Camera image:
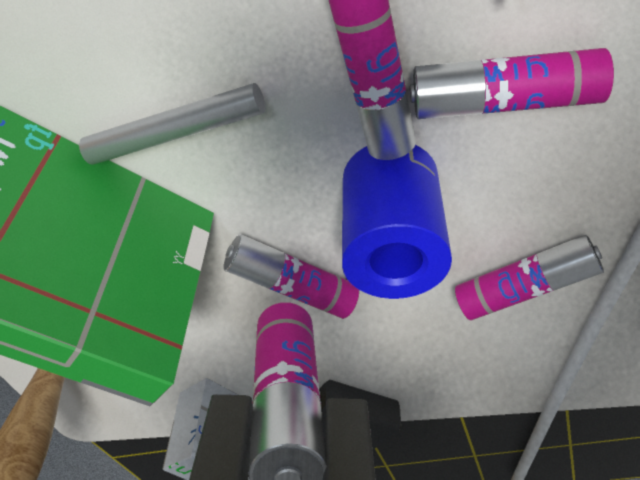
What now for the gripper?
Swing the gripped battery's tail end 6° left and 20° to the far side, pivoting on its tip. Move the gripped battery 30 mm right. Then slide it straight in.
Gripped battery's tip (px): (284, 325)
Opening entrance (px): (396, 264)
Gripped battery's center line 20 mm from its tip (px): (285, 373)
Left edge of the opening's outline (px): (369, 264)
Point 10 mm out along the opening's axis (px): (398, 292)
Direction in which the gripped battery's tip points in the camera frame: [-0.06, -0.42, 0.91]
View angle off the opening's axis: 48°
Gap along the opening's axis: 22 mm
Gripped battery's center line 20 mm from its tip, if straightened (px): (278, 394)
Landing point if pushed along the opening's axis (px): (290, 263)
